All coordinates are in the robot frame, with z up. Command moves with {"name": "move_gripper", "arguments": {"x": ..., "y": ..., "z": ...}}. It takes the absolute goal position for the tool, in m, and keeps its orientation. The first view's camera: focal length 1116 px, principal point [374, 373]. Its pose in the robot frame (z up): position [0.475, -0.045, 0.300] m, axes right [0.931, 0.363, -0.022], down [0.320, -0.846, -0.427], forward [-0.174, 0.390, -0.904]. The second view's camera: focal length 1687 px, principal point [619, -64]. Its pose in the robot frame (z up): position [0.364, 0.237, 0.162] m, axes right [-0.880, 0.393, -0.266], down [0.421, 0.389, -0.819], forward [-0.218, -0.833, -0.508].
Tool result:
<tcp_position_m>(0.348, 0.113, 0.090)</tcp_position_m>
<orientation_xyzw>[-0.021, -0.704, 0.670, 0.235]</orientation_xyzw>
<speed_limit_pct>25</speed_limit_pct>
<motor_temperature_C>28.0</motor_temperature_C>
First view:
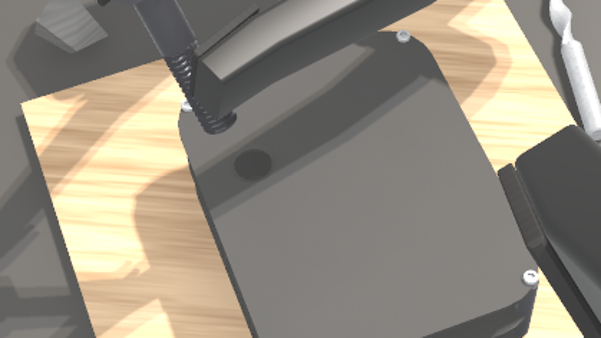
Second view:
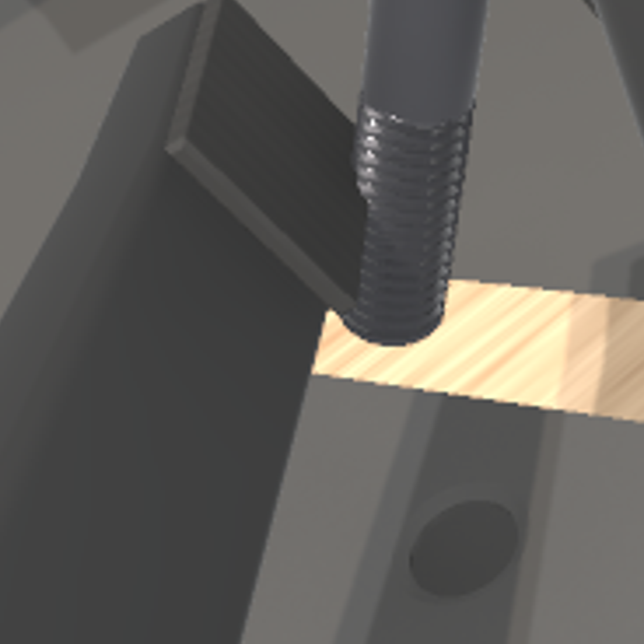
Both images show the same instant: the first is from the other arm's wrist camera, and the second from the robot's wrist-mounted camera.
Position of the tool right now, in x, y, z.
(0.348, 0.113, 0.090)

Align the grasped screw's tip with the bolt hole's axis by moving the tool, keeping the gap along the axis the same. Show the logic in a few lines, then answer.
Now at (0.348, 0.113, 0.090)
Move by (0.003, 0.006, 0.000)
x: 0.348 + 0.003 = 0.351
y: 0.113 + 0.006 = 0.119
z: 0.090 + 0.000 = 0.090
Answer: {"name": "move_gripper", "arguments": {"x": 0.351, "y": 0.119, "z": 0.090}}

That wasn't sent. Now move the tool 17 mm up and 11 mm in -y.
{"name": "move_gripper", "arguments": {"x": 0.348, "y": 0.102, "z": 0.107}}
